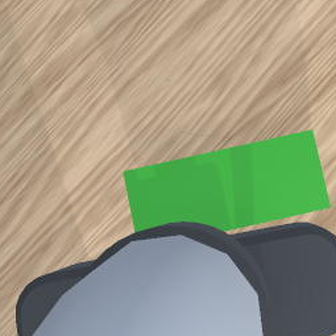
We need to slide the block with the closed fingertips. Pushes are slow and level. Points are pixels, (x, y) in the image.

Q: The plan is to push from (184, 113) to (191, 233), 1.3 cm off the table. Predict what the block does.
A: It slides, and turns counterclockwise by about 30° (seen from above).
